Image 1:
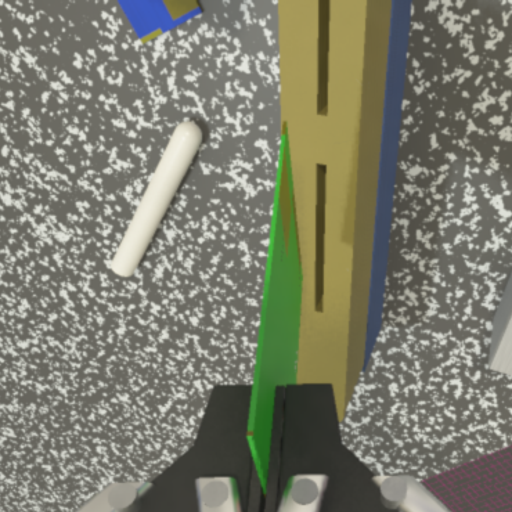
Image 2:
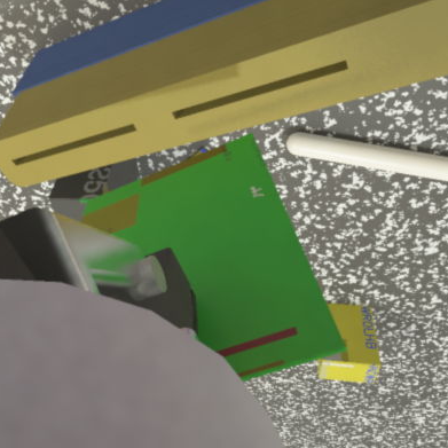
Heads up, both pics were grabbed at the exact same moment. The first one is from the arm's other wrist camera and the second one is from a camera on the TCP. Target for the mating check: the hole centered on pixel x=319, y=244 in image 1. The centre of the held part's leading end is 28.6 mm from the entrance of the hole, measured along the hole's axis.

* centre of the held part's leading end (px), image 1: (294, 208)
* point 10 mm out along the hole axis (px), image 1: (311, 257)
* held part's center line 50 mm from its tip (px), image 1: (282, 353)
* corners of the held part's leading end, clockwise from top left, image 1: (283, 125), (287, 125), (302, 273), (299, 273)
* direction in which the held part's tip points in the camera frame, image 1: [-0.05, -0.78, 0.62]
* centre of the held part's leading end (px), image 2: (166, 169)
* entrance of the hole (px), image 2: (253, 92)
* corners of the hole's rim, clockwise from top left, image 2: (171, 112), (346, 59), (348, 69), (175, 119)
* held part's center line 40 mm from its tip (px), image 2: (164, 238)
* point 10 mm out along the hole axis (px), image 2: (253, 110)
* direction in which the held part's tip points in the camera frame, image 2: [0.06, -0.43, 0.90]
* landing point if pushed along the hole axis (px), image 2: (178, 112)
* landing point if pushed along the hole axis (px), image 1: (323, 171)
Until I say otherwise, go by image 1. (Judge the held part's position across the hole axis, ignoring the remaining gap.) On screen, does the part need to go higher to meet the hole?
No
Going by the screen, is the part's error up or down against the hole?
The error is up on the screen.
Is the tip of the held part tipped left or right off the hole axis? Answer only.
left
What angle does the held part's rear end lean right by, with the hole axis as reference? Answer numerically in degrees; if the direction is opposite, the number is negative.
14
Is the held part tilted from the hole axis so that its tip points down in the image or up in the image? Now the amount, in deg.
up, 16°
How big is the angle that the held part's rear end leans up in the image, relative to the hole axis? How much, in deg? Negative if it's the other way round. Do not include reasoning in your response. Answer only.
-16
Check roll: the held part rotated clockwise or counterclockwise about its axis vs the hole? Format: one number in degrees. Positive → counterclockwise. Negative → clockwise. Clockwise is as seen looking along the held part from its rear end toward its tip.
1
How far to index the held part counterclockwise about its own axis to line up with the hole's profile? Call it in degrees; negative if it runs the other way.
-1
